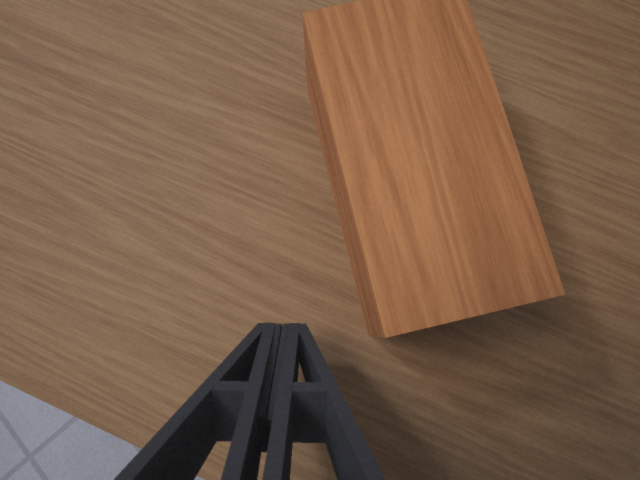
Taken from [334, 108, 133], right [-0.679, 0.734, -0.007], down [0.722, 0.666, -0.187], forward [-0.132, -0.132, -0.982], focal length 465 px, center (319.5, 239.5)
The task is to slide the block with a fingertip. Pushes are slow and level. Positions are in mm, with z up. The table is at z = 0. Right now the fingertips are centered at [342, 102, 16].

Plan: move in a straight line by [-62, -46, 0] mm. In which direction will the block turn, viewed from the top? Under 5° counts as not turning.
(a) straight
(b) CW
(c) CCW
b
